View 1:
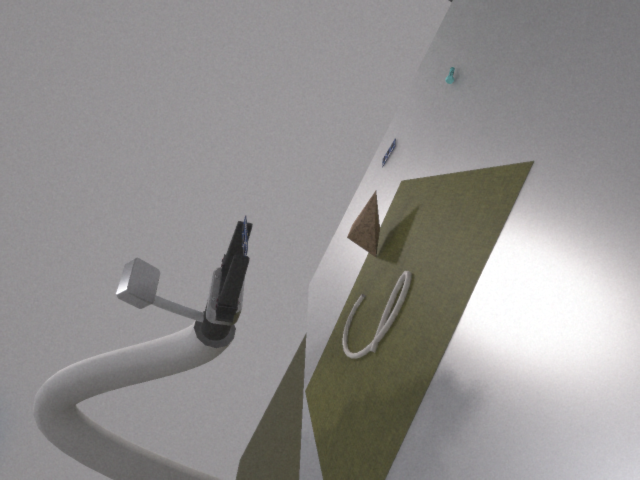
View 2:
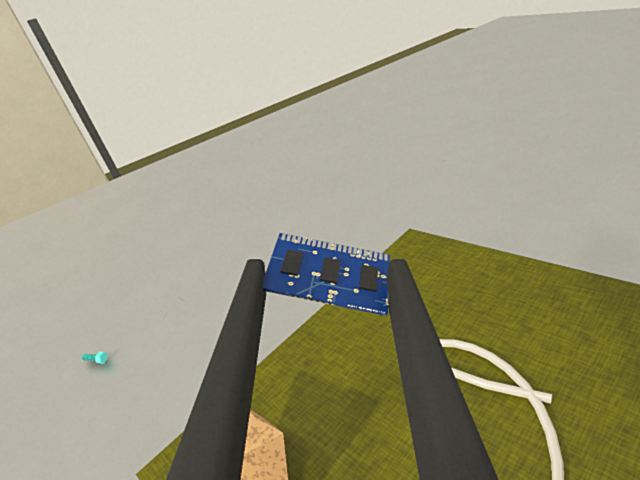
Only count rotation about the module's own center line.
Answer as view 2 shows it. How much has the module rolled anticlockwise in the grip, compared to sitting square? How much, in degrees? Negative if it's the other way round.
-8

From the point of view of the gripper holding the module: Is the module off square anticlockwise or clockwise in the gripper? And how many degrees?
8° clockwise

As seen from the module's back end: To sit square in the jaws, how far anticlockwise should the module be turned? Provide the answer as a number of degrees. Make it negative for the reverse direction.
8
